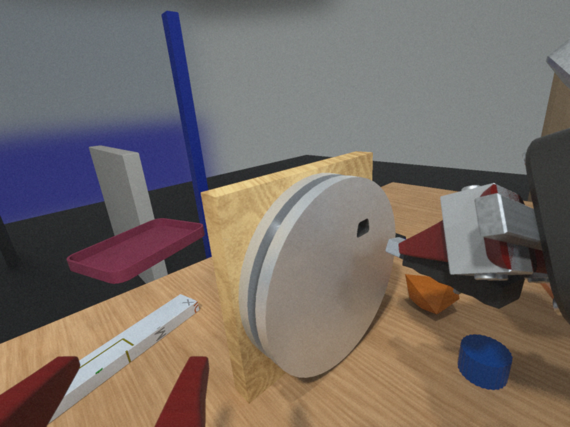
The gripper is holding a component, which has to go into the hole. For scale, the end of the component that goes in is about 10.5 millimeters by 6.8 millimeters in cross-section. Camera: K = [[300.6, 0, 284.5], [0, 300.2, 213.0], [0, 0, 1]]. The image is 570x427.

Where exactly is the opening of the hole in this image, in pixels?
[363, 227]
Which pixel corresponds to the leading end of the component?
[393, 244]
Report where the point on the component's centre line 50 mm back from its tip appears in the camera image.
[503, 289]
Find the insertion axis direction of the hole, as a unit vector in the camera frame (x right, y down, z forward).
[-0.68, -0.20, 0.71]
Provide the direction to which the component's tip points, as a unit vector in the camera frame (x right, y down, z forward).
[-0.51, -0.25, 0.83]
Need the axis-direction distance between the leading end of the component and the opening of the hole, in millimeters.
21 mm
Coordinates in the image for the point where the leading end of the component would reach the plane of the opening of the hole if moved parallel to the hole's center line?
[356, 233]
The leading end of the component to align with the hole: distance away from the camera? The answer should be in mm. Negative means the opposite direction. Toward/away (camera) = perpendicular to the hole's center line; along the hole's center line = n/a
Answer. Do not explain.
5
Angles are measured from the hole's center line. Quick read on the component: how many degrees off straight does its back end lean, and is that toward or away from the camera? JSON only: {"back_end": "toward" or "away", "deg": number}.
{"back_end": "toward", "deg": 11}
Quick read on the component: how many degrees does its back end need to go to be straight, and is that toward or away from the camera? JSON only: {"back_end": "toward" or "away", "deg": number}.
{"back_end": "away", "deg": 11}
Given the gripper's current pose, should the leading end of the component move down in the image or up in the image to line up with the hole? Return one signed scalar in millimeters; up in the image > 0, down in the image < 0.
4
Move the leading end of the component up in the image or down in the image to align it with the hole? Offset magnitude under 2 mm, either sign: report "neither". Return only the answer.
up
